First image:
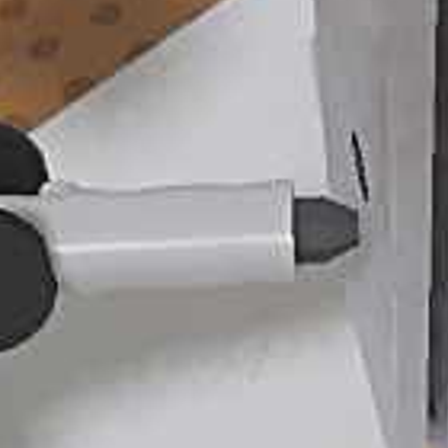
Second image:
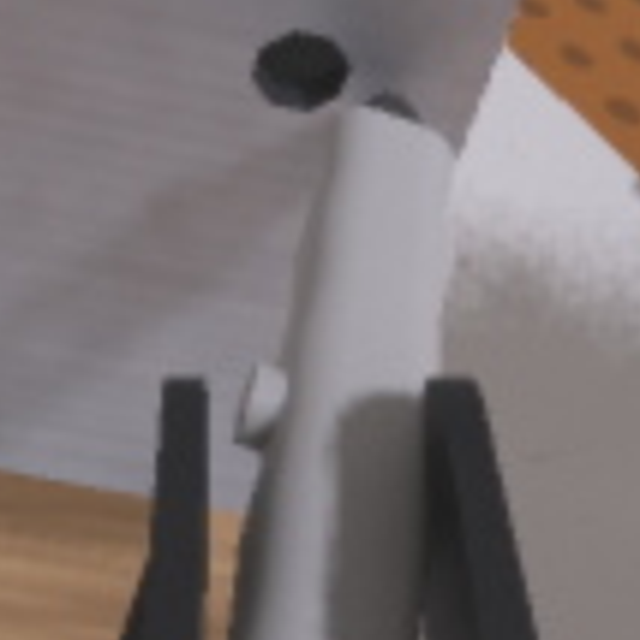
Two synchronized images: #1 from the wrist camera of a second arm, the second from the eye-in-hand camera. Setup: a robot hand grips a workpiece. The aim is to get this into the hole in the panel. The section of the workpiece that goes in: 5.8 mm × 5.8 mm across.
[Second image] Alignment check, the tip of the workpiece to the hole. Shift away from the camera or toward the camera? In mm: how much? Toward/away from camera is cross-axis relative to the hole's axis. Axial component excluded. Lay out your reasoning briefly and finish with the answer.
The second image: tip at [389, 110], hole at [300, 71]
The first image: tip at [358, 227], hole at [359, 166]
Let g be the gap along the axis, d the offset away from the second image's camera, and s the offset to the right in the second image
s ≈ 6.0 mm
In the second image it looks 2.9 mm out along the axis: 0.62 g + 0.78 d - 0.03 s = 2.9
In the first image it looks 1.1 mm out along the axis: 0.99 g + 0.06 d - 0.09 s = 1.1
Solving: g = 1.5 mm, d = 2.8 mm
So: 2.8 mm toward
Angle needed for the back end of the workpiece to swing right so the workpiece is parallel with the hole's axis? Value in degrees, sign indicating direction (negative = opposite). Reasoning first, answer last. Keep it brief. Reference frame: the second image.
Tip at [389, 110]
30 mm back along its center line: [344, 467]
If it were straight, that would be at [443, 493]
The difference has a component of 96.8 px left
At about 19.29 px/mm, that's 96.8 / 19.29 = 5.0 mm
Its back end leans asin(5.0 / 30) = 10° that way, so its tip points right
So: 10
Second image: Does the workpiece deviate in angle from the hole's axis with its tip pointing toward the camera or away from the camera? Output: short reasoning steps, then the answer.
If it were straight, the workpiece would be seen about 40° from end-on
It's seen about 37° from end-on
Its back end leans 40 - 37 = 3° toward the camera, so its tip points away from the camera
So: Away
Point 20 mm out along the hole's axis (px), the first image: [150, 206]
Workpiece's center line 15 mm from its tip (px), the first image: [196, 235]
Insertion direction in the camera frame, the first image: [0.97, -0.19, 0.16]
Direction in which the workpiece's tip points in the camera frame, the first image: [1.00, -0.05, 0.06]
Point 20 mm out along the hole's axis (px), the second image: [314, 290]
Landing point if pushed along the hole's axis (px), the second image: [387, 96]
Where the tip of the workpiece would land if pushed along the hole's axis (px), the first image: [375, 224]
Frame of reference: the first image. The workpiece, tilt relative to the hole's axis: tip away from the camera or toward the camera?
Toward
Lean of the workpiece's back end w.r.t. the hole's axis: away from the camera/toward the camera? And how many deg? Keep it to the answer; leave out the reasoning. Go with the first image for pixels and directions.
6° away
